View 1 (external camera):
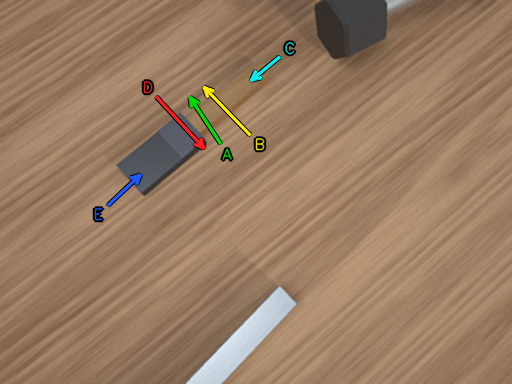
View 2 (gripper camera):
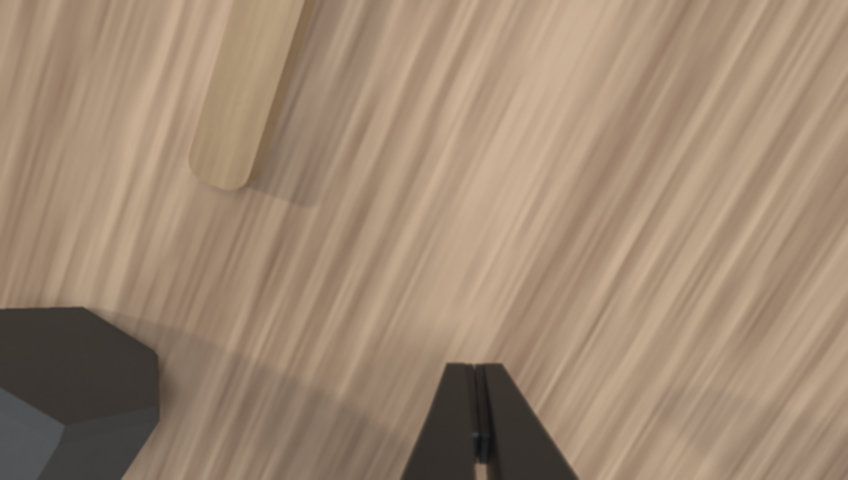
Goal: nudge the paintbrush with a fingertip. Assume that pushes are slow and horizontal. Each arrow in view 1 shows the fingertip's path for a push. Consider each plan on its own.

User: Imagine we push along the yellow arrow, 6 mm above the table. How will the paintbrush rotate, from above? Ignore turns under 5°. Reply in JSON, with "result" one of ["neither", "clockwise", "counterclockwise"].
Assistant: {"result": "counterclockwise"}

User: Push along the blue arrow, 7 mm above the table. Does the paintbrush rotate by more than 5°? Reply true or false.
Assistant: false

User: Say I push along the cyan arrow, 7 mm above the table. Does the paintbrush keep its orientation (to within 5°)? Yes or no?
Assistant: Yes
